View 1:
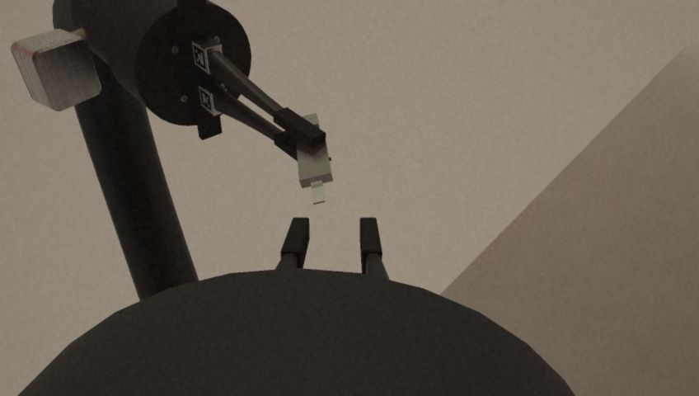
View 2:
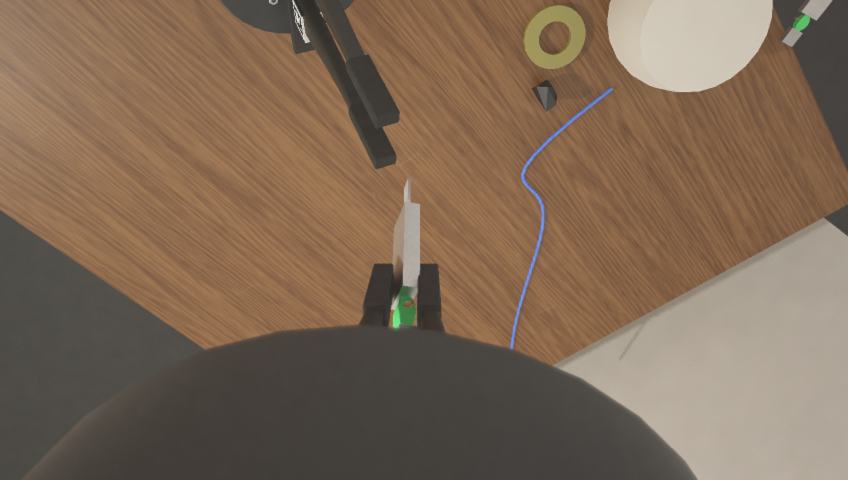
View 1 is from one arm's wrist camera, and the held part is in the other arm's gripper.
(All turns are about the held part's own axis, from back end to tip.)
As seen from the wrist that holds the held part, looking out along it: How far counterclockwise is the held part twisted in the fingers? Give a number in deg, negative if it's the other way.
-16.5
